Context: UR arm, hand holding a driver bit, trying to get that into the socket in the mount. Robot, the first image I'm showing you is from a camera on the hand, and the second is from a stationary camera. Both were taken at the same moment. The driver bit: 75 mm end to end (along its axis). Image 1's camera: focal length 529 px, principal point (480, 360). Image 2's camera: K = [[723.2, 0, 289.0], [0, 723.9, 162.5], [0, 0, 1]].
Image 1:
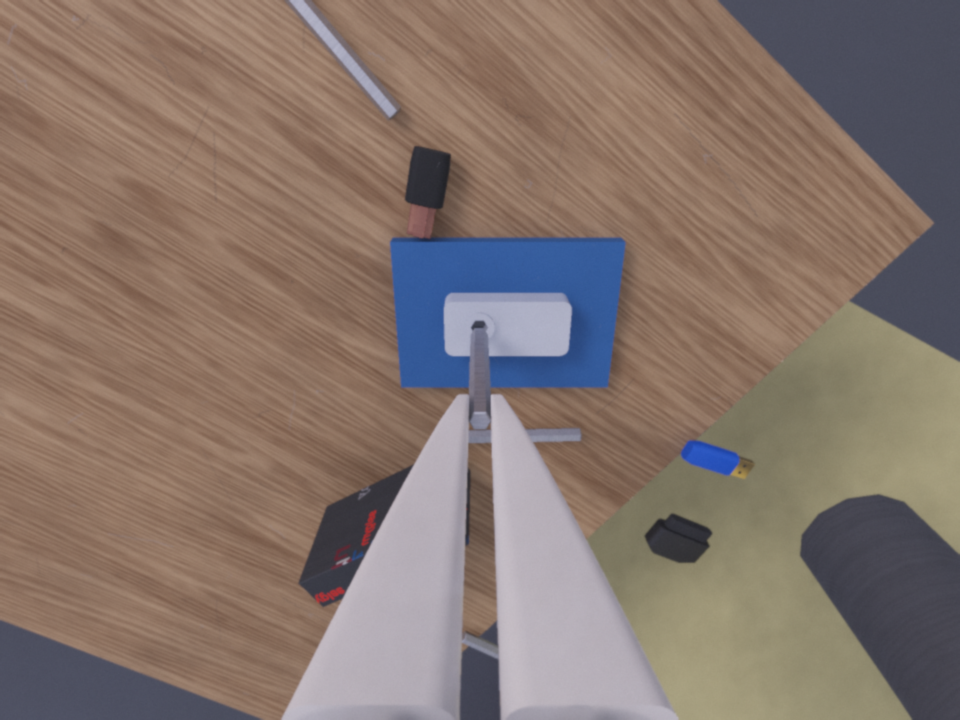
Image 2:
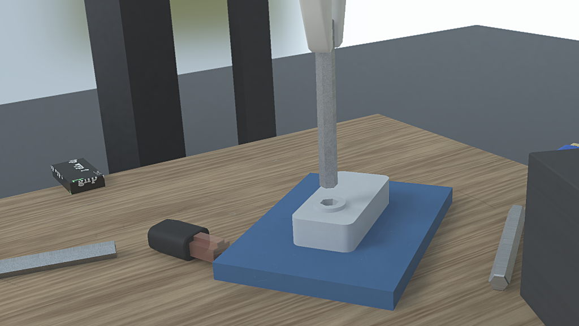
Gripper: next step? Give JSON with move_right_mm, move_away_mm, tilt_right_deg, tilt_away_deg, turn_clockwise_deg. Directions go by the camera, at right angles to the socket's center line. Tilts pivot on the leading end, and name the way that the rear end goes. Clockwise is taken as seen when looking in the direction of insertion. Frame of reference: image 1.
{"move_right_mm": 0.1, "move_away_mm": 0.0, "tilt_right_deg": 0, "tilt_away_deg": 0, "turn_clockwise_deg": 0}
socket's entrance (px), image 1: (479, 327)
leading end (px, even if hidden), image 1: (479, 334)
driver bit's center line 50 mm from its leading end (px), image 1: (479, 386)
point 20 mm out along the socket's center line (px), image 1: (479, 344)
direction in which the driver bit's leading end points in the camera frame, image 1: [0.00, -0.45, 0.89]
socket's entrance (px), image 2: (329, 202)
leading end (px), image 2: (328, 185)
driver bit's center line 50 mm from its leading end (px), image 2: (325, 78)
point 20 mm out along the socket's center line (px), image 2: (327, 161)
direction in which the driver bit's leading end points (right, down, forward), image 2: [0.04, 0.94, 0.34]
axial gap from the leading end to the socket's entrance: 8.3 mm
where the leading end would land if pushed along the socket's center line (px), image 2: (329, 202)
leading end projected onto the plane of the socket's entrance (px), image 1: (479, 327)
